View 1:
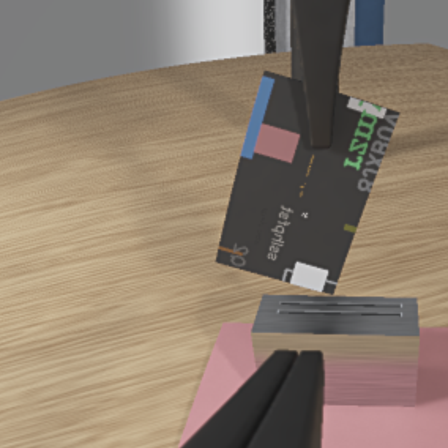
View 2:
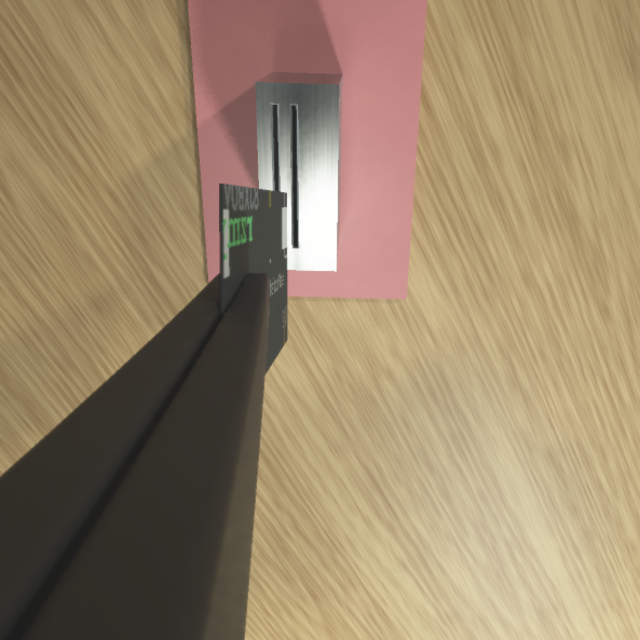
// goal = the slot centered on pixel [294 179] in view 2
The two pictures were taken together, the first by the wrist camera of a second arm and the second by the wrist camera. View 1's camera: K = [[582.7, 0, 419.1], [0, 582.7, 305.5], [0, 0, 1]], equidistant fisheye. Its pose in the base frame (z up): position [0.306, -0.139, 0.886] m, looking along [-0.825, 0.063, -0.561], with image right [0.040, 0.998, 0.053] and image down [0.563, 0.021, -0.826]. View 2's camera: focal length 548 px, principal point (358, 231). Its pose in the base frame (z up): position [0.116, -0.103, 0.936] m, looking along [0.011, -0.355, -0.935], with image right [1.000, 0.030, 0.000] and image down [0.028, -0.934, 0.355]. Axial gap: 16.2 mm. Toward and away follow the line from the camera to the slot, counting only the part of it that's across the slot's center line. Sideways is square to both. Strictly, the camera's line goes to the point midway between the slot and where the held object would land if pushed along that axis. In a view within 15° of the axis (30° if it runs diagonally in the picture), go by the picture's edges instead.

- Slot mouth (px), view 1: (339, 312)
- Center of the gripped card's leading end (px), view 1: (274, 278)
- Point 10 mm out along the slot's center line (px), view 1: (338, 293)
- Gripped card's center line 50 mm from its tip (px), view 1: (304, 175)
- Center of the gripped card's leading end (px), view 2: (286, 266)
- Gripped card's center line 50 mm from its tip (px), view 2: (257, 287)
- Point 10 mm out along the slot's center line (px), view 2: (291, 187)
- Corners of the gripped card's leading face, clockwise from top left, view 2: (284, 196), (287, 196), (287, 335), (285, 335)
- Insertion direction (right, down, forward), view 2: [0.00, -0.36, 0.93]
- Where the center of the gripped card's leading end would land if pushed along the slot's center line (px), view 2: (291, 249)
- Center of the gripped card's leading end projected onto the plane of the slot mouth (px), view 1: (277, 309)
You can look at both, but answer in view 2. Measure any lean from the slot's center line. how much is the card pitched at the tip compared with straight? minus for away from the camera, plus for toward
-17°
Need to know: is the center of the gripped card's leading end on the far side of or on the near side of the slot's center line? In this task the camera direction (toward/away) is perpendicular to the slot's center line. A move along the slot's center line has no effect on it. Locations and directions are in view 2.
Far side
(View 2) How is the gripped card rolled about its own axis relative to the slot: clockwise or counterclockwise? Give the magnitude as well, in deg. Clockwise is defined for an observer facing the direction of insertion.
Counterclockwise, 2 deg
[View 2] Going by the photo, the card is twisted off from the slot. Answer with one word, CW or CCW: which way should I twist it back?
CW
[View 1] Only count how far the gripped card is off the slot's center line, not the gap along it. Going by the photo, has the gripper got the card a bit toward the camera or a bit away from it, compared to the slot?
A bit away from the camera, 6 mm.
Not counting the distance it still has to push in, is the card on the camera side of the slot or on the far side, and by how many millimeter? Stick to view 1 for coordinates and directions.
On the far side, 6 mm.
